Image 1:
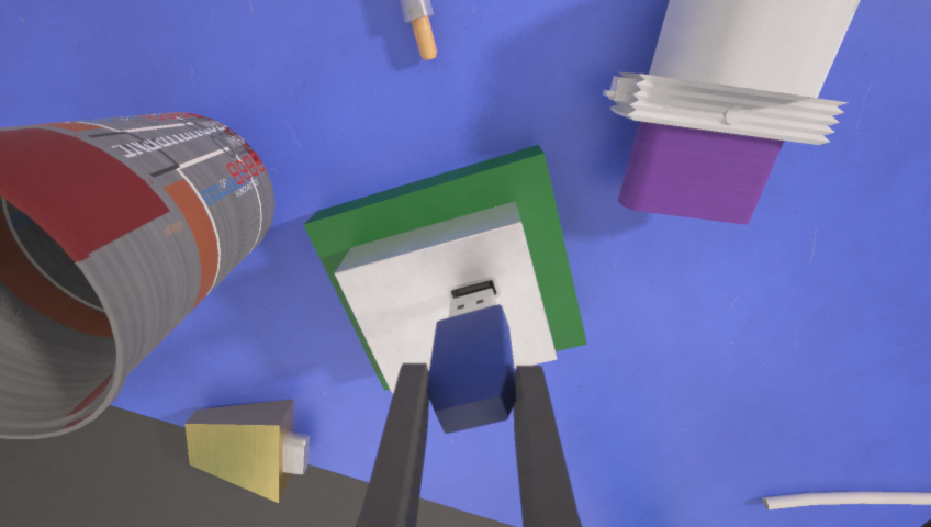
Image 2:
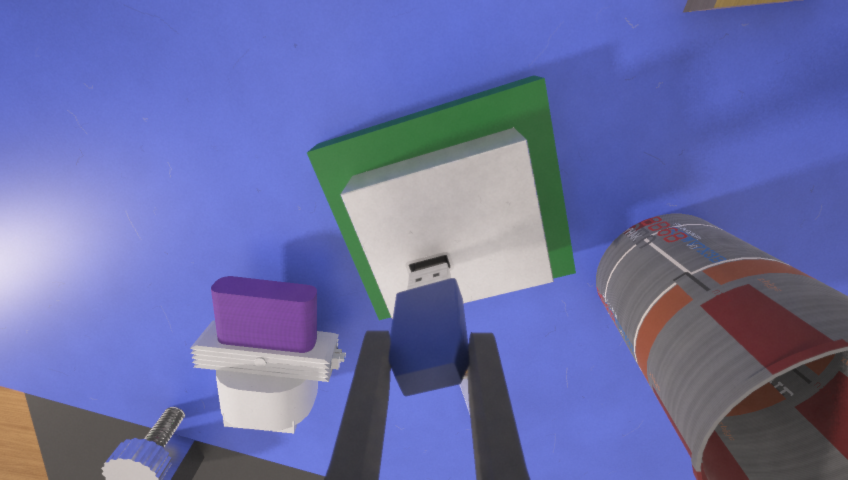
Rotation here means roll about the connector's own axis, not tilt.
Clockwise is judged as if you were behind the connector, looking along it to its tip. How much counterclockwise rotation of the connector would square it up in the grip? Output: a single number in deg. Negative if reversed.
-19

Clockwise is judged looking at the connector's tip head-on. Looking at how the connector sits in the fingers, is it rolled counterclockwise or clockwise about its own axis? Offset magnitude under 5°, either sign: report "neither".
clockwise
